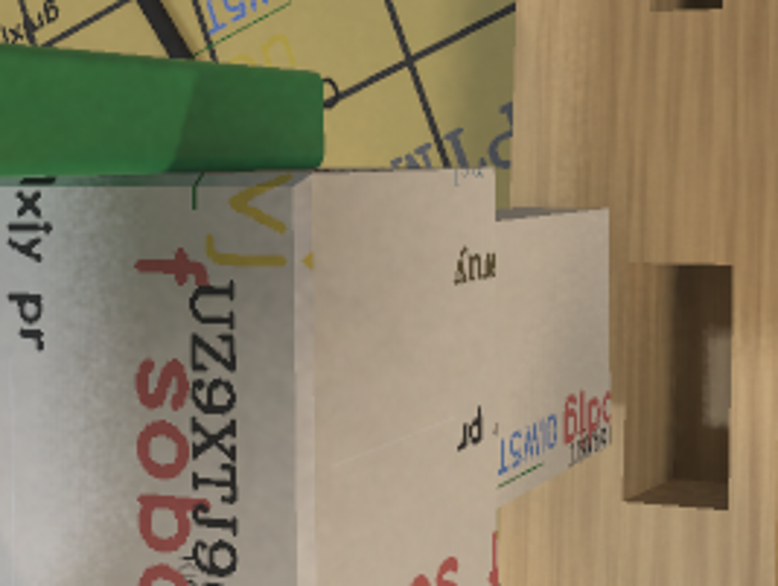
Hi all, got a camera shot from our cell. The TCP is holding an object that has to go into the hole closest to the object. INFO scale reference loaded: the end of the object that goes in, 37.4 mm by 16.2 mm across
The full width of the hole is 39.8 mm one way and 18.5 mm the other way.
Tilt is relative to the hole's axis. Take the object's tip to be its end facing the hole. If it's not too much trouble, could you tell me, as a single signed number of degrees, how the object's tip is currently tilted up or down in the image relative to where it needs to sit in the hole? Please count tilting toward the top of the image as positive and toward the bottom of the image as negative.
+5°

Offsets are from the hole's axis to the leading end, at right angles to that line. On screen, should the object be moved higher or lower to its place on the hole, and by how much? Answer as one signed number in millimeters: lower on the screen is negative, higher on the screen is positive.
-12.6 mm

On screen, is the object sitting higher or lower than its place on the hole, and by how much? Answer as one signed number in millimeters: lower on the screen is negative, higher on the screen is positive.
+12.6 mm

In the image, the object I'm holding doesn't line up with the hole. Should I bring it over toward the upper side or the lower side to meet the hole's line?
lower

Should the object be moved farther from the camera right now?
No

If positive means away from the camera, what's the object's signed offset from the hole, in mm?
+12.9 mm

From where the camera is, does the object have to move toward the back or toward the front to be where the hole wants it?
front
